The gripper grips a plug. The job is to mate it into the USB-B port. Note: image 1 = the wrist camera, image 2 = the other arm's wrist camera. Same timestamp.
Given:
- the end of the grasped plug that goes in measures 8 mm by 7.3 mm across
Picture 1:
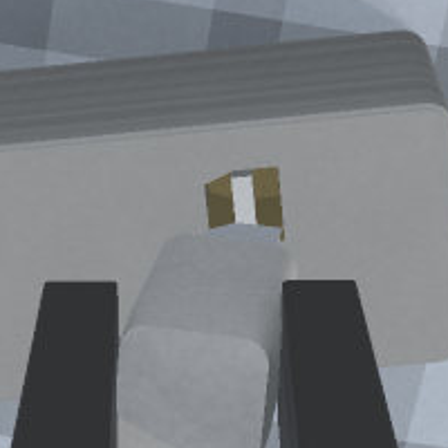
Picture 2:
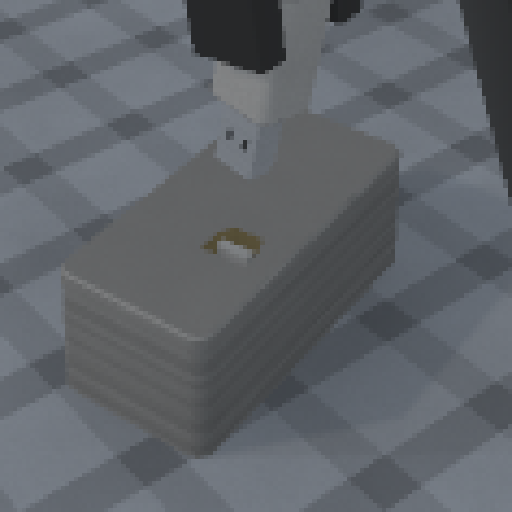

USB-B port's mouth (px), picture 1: (244, 207)
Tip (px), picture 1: (240, 261)
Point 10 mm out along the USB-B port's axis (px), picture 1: (246, 247)
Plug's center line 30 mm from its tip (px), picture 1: (196, 384)
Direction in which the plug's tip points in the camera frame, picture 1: [0.16, -0.34, 0.93]
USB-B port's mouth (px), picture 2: (235, 245)
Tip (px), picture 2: (246, 163)
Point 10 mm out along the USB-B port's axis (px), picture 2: (235, 196)
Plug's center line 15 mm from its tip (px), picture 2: (262, 84)
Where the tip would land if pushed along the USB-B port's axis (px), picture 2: (246, 247)
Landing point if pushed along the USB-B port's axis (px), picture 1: (236, 191)

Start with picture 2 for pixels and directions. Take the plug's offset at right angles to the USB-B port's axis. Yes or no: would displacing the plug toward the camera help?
No

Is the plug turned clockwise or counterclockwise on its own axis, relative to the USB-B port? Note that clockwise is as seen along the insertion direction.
Clockwise

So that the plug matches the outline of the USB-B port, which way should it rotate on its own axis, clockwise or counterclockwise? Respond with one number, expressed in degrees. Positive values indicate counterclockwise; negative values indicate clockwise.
10.1

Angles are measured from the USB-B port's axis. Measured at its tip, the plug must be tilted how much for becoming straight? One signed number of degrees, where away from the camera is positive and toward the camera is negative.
+2.3°

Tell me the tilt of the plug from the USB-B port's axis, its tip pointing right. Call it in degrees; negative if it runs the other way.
-9.8
